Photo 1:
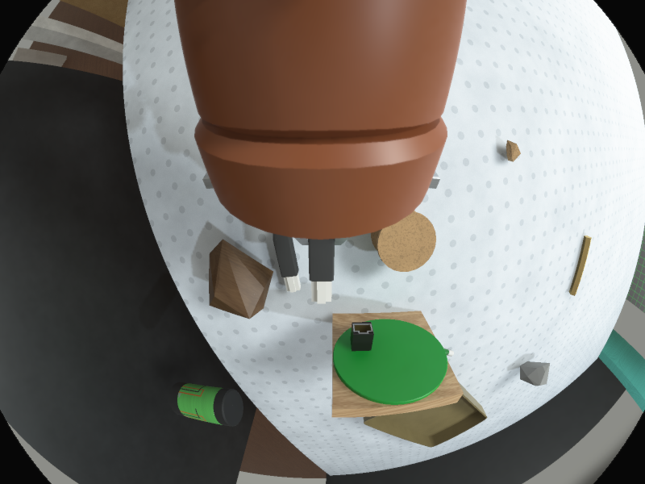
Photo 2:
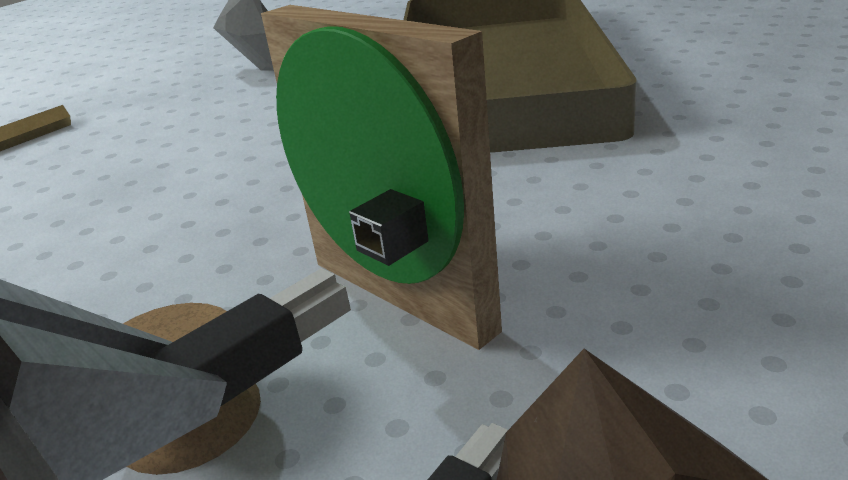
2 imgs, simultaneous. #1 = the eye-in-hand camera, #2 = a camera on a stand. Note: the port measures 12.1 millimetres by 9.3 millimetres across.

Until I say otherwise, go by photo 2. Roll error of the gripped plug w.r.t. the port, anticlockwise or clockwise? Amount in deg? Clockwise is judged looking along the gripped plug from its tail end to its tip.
Anticlockwise, 2.1 degrees

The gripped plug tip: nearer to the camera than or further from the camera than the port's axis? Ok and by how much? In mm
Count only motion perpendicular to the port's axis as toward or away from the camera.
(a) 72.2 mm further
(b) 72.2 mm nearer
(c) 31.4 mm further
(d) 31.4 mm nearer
d

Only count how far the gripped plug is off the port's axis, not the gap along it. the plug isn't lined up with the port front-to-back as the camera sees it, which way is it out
forward, toward the camera

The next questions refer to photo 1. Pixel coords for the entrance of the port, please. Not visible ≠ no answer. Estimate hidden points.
[362, 327]

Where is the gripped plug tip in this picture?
[321, 298]

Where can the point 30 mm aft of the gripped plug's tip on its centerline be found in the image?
[321, 252]

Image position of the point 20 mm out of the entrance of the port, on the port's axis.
[365, 305]

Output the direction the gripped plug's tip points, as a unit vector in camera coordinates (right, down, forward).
[0.00, 0.95, 0.32]

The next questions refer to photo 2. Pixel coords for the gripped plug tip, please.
[333, 290]

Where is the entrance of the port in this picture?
[368, 238]

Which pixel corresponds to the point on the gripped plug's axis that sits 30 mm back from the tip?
[223, 357]

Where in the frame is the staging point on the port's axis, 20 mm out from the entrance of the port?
[315, 269]

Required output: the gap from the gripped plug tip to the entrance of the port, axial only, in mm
33.9 mm

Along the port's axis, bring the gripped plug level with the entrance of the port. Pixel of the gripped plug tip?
[433, 229]

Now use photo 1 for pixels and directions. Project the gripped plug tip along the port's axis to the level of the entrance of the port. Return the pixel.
[321, 339]
